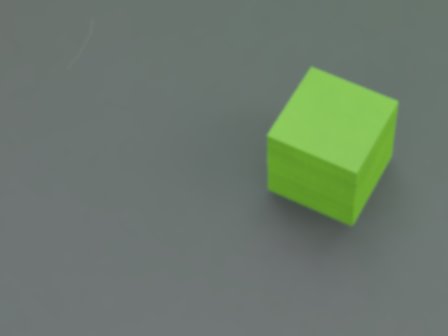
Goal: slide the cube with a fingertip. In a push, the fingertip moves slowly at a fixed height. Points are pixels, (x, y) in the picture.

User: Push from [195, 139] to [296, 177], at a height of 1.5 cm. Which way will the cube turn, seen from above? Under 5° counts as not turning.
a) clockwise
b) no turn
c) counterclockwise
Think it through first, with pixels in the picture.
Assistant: In the picture, it goes mostly right.
The center of mass is at [331, 146].
The push's line passes below the center of mass.
Pushing right, below the center of mass, turns it counterclockwise.
Answer: c
